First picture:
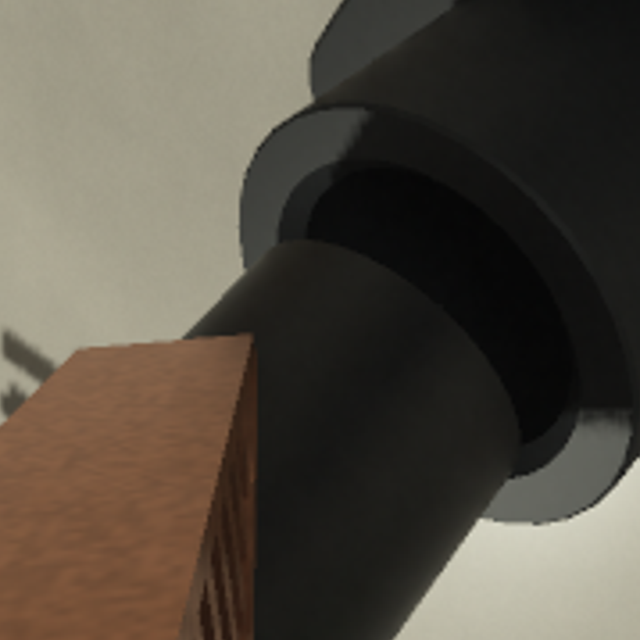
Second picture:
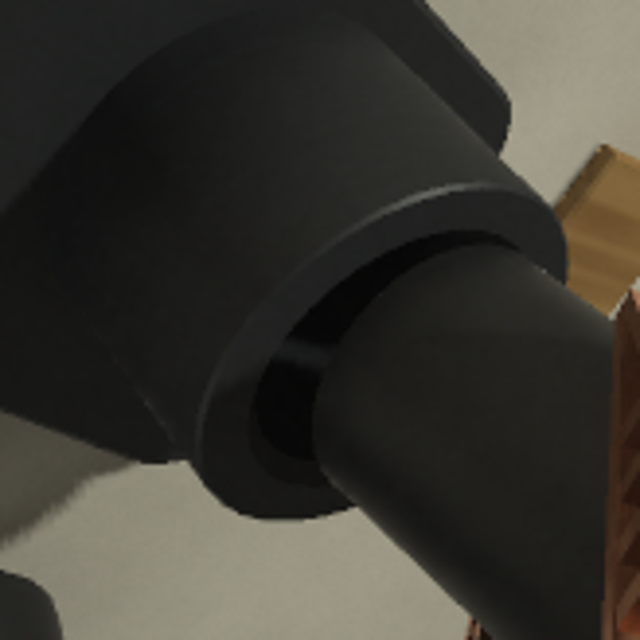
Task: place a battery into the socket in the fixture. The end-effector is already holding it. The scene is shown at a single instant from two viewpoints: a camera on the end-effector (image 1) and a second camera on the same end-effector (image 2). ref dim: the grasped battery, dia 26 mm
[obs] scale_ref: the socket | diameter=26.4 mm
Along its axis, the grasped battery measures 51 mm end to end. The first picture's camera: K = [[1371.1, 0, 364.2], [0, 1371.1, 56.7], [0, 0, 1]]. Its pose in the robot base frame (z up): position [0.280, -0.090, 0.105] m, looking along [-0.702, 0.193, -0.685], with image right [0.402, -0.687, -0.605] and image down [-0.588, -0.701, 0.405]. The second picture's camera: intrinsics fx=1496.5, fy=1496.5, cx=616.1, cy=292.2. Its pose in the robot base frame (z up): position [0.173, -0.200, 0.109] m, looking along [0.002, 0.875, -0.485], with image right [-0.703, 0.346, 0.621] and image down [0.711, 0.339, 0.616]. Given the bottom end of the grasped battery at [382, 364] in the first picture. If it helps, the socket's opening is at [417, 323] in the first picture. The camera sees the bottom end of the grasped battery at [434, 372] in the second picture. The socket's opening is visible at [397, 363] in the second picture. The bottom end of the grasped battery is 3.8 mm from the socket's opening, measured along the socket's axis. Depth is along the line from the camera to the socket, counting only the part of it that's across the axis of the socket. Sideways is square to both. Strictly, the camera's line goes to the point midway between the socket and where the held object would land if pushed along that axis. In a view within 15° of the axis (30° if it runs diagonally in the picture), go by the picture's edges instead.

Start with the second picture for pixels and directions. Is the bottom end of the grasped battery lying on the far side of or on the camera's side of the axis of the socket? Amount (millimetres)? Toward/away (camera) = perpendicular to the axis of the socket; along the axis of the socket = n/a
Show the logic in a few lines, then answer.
The second picture: tip at [434, 372], socket at [397, 363]
The first picture: tip at [382, 364], socket at [417, 323]
Let g be the gap along the axis, d the offset away from the second picture's camera, and s the offset to the right in the second picture
s ≈ 1.9 mm
In the second picture it looks 2.8 mm out along the axis: 0.84 g + 0.54 d = 2.8
In the first picture it looks 0.5 mm across the axis (down is positive): -0.99 d - 0.12 s = 0.5
Solving: g = 3.8 mm, d = -0.7 mm
Answer: 0.7 mm to the camera's side

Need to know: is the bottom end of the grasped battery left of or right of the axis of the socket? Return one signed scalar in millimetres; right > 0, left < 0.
+1.9

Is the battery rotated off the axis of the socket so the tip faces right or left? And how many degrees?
7° left

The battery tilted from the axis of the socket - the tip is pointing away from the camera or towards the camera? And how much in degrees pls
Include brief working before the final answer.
If it were straight, the battery would be seen about 59° from end-on
It's seen about 52° from end-on
Its back end leans 59 - 52 = 7° towards the camera, so its tip points away from the camera
Answer: 7° away
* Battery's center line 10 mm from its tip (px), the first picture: [306, 454]
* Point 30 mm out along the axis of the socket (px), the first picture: [153, 568]
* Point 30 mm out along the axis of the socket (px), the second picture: [603, 602]
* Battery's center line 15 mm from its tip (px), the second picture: [544, 464]
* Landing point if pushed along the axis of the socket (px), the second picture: [411, 345]
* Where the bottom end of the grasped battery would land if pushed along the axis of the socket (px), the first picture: [410, 338]

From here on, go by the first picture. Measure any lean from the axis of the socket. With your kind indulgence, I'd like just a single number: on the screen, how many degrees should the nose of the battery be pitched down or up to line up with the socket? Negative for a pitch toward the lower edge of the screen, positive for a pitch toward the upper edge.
-6°

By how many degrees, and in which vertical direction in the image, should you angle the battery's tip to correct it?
6° down

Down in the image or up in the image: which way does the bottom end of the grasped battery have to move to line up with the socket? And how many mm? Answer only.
0.5 mm up
